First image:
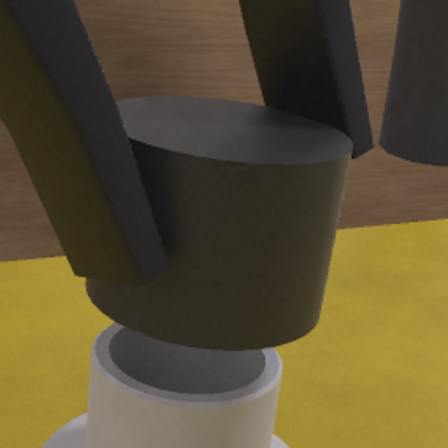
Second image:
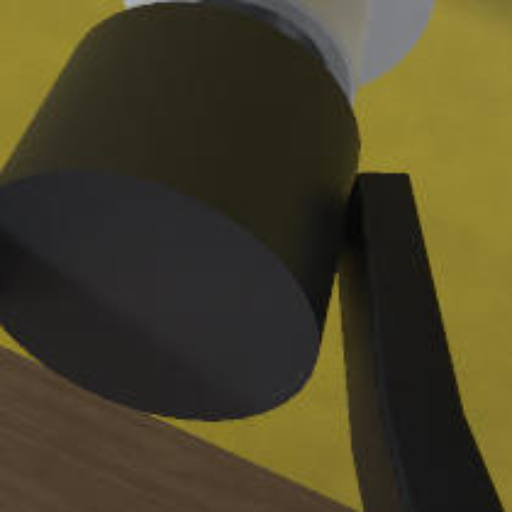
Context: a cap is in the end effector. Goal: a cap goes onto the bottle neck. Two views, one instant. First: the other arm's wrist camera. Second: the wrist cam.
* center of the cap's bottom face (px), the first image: (202, 296)
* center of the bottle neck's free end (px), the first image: (187, 352)
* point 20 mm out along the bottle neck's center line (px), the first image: (200, 228)
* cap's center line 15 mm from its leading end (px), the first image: (216, 198)
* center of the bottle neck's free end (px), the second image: (233, 79)
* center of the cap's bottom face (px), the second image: (206, 125)
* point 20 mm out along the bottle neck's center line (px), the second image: (194, 201)
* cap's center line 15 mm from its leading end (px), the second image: (167, 224)
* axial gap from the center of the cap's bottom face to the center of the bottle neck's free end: 9.4 mm
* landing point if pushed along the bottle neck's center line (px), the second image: (224, 73)
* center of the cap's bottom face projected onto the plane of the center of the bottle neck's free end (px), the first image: (196, 352)
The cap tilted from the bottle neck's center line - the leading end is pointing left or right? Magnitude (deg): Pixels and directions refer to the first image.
2 deg left
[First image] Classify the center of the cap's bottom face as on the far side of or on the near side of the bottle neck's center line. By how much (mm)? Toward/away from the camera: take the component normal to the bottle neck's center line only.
0.4 mm to the far side
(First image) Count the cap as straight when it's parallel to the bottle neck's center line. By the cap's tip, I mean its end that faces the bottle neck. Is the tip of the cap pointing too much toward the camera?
Yes
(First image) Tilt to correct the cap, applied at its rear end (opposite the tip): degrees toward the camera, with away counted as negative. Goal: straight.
2°
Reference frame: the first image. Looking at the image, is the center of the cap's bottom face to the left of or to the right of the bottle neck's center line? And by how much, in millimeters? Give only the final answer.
1.3 mm right
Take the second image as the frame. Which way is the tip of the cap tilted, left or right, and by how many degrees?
Right, 2 degrees
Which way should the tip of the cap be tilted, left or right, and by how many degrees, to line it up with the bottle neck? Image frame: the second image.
Left, 2 degrees
